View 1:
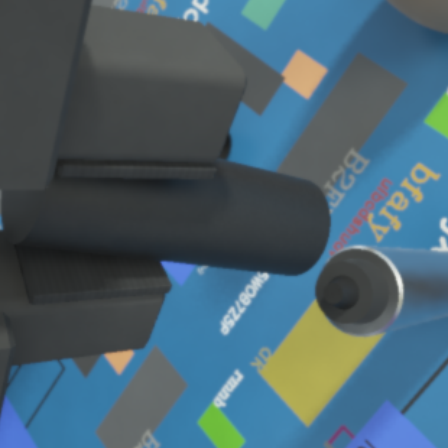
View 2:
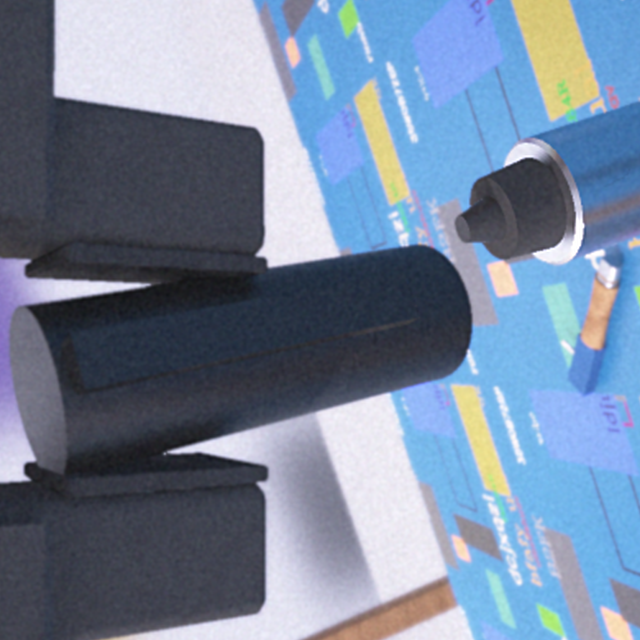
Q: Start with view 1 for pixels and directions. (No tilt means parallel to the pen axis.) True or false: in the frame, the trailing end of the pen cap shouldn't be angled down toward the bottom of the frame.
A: False

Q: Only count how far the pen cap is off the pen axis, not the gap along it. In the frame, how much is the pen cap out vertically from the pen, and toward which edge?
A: 12.2 mm, toward the top edge

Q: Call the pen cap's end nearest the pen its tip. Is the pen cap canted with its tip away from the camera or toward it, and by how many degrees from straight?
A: Tip toward the camera, 19°

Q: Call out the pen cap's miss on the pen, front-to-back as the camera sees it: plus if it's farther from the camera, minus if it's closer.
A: +1.3 mm

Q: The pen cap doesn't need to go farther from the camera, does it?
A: No, it doesn't.

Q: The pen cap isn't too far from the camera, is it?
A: Yes, it is.
